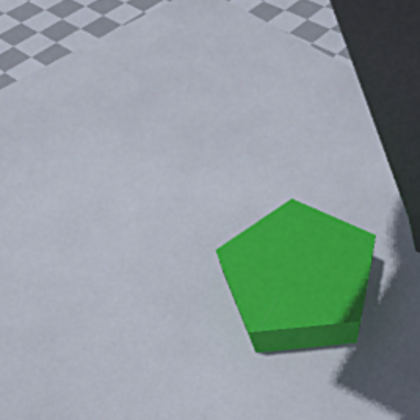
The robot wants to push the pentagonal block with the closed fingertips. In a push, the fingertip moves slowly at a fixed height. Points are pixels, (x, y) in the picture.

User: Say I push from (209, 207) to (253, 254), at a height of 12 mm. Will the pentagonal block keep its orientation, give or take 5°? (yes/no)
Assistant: no
